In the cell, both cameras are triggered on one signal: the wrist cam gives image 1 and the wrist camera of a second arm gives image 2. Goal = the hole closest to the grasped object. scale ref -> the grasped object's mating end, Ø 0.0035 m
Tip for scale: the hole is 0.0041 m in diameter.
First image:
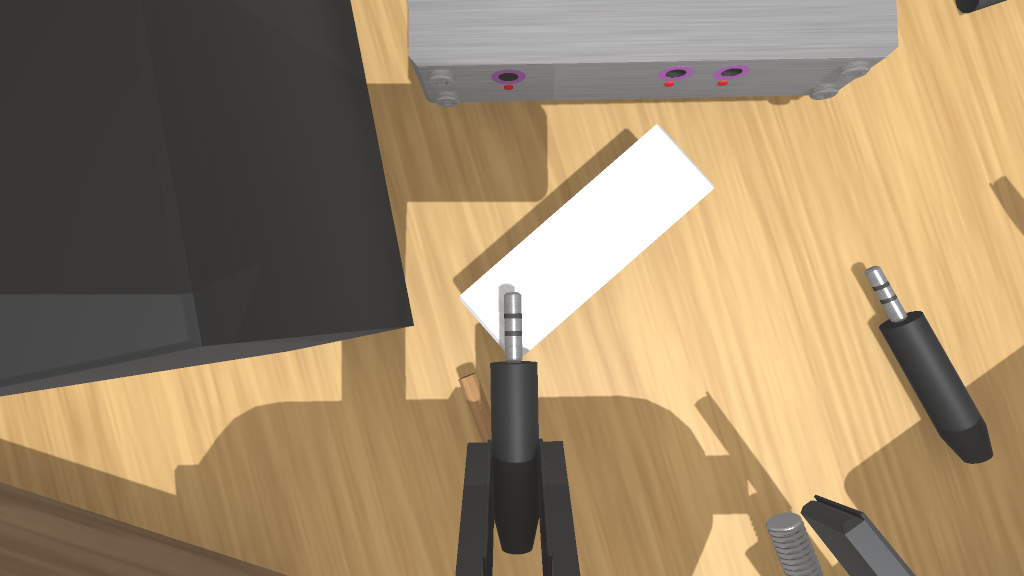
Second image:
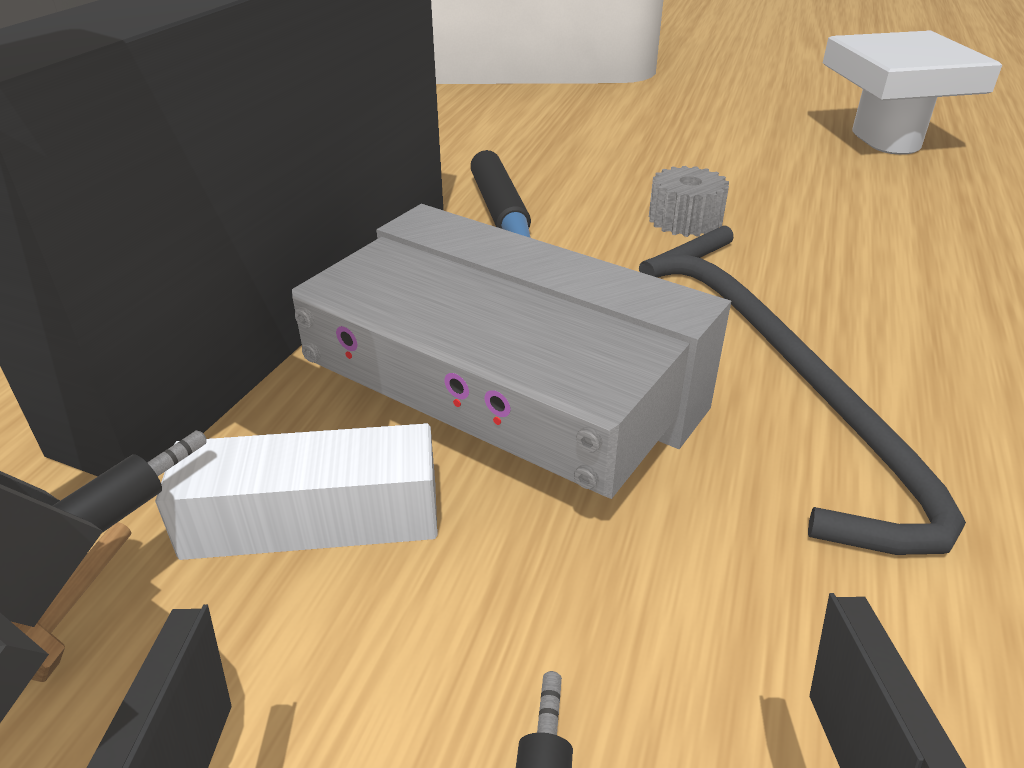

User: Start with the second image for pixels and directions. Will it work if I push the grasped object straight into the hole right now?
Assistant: Yes. It's lined up and straight, so guide it straight in.
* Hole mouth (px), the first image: (508, 76)
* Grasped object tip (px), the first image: (512, 292)
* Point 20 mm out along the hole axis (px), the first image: (510, 173)
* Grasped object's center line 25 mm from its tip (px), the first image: (514, 418)
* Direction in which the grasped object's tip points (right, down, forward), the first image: [-0.02, -1.00, 0.06]
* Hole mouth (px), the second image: (346, 338)
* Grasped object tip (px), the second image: (202, 436)
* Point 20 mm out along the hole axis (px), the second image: (287, 379)
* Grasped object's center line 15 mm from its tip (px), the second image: (141, 476)
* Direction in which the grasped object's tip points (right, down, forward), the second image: [0.56, -0.50, 0.66]
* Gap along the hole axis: 44.3 mm
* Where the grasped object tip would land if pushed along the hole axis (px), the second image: (346, 337)
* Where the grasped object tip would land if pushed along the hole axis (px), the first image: (508, 76)
